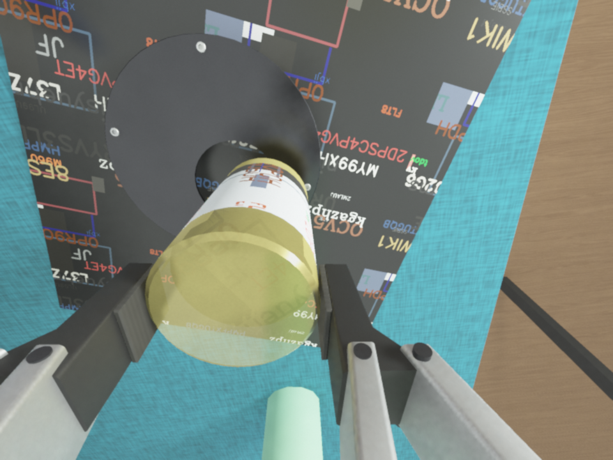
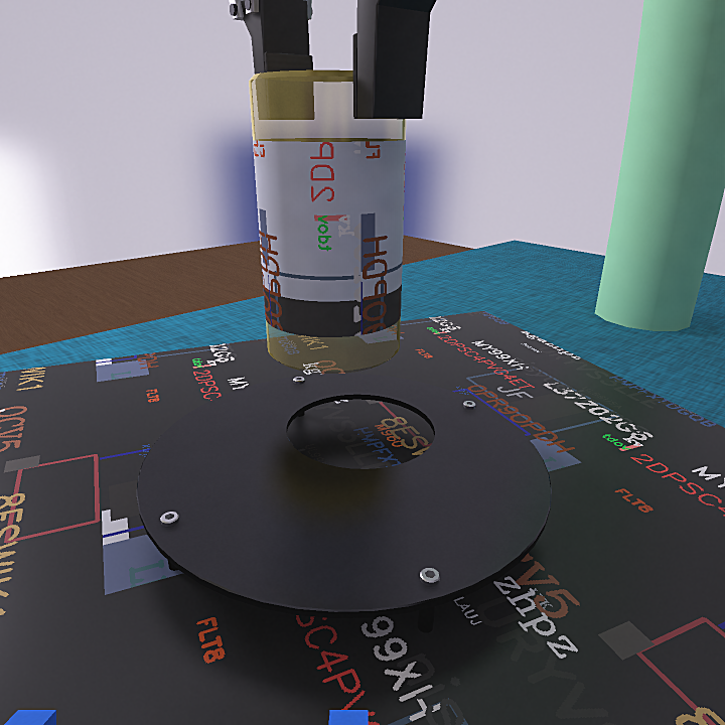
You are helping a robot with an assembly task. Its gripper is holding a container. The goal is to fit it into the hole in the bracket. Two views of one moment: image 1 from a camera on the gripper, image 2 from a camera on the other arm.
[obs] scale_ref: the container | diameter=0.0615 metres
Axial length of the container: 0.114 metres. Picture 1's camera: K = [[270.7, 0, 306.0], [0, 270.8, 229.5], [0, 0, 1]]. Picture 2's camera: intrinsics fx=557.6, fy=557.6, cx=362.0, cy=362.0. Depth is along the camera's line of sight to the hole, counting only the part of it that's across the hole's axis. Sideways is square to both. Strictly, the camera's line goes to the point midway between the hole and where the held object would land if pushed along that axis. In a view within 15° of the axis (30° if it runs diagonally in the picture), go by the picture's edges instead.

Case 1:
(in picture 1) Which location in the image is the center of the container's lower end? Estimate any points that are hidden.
(265, 200)
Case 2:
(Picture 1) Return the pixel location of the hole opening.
(236, 183)
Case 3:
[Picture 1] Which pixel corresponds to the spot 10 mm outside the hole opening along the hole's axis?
(234, 187)
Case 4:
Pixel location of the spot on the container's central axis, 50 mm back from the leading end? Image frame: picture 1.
(256, 230)
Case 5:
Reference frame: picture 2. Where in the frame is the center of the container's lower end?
(334, 348)
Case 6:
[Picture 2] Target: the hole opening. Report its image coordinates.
(360, 427)
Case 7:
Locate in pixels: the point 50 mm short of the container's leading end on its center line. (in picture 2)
(331, 241)
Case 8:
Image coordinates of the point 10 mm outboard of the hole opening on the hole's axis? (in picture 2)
(361, 407)
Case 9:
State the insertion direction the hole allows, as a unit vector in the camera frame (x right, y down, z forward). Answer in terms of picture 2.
[-0.02, 0.92, 0.39]
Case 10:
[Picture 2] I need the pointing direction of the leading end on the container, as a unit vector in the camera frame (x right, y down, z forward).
[0.00, 0.92, 0.39]
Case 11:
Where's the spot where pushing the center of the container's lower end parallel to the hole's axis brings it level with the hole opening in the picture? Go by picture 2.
(333, 403)
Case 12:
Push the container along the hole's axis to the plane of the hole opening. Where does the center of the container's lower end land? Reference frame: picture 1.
(269, 187)
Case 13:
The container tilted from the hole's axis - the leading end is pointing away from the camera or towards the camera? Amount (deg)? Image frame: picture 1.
away, 1 degree
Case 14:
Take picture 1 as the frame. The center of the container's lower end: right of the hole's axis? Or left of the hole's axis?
right
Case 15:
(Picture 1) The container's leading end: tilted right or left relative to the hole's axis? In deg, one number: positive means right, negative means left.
0
